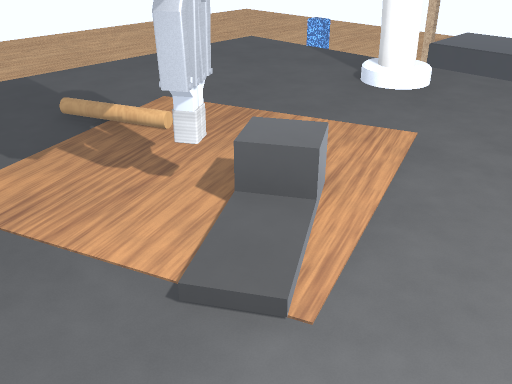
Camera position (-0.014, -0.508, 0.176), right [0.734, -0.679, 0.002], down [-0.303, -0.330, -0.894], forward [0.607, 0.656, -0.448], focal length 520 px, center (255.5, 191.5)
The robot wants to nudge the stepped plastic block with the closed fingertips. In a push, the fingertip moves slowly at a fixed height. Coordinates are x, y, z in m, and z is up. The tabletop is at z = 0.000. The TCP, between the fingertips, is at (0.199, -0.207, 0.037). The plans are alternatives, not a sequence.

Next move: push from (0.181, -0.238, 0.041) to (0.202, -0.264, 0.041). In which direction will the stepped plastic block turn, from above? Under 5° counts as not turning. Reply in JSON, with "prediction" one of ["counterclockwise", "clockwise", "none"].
{"prediction": "none"}

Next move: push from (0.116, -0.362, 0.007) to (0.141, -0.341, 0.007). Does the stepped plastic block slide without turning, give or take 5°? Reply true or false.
true

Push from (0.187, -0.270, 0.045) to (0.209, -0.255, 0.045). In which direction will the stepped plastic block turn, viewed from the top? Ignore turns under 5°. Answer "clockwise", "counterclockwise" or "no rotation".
clockwise
